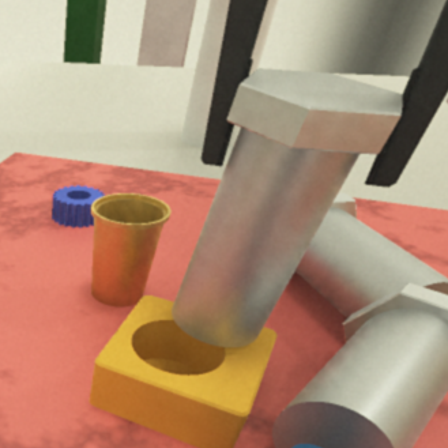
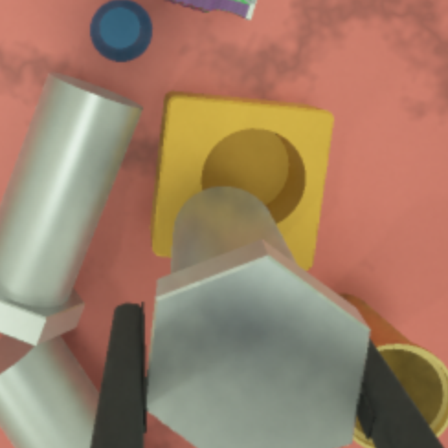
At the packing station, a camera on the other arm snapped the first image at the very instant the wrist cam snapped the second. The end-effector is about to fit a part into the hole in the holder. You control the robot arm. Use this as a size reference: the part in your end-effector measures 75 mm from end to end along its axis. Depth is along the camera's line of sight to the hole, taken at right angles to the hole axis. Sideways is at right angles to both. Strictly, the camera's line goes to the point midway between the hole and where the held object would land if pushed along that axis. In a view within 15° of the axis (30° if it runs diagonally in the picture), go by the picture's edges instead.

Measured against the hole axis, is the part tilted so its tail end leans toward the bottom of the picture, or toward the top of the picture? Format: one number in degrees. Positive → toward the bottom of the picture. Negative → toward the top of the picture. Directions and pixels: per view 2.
0
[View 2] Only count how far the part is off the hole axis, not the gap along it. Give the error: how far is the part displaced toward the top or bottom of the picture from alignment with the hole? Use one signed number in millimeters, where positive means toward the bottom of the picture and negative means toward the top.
+17.0 mm
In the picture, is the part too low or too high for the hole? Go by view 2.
It's too low in the picture.
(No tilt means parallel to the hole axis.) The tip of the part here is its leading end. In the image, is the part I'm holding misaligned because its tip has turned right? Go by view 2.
Yes
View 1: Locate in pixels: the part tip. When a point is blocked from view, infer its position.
(214, 319)
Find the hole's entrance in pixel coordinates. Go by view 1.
(177, 345)
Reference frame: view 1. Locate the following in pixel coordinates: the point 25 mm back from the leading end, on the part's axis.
(242, 259)
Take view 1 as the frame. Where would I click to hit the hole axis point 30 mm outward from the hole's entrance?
(198, 270)
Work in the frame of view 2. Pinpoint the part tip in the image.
(223, 235)
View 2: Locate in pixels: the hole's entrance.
(253, 179)
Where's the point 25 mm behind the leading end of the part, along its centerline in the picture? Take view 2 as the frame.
(230, 265)
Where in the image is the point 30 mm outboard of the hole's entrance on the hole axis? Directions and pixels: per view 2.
(278, 206)
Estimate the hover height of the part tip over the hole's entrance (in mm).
3.2 mm
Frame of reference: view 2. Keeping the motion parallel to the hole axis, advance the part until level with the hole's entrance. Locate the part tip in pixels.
(222, 232)
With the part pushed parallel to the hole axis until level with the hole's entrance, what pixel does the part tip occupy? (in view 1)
(212, 326)
